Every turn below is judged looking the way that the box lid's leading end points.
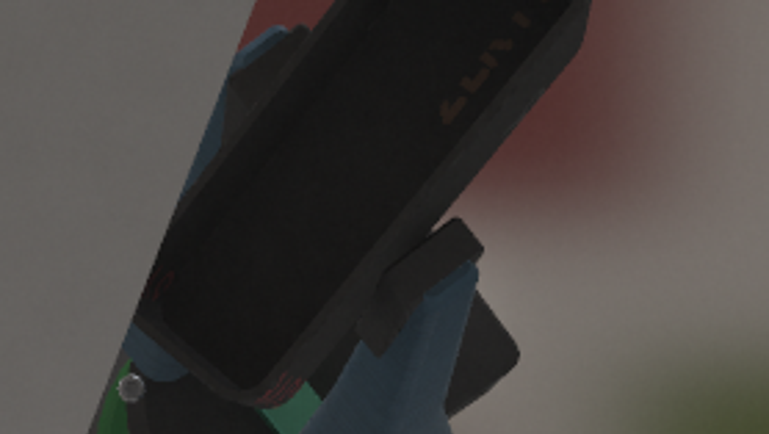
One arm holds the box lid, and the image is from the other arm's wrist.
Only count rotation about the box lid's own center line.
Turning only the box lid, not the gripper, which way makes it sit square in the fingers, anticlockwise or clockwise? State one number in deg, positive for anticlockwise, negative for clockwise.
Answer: 12
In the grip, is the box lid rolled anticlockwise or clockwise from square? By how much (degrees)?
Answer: 12° clockwise
